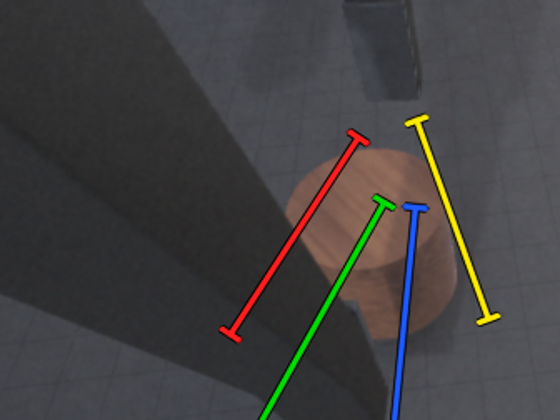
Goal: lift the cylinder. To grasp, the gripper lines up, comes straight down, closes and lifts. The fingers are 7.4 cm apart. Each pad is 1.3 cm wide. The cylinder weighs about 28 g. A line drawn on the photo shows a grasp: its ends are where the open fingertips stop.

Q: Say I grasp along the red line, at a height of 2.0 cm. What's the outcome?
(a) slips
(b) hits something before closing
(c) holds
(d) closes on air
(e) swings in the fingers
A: a
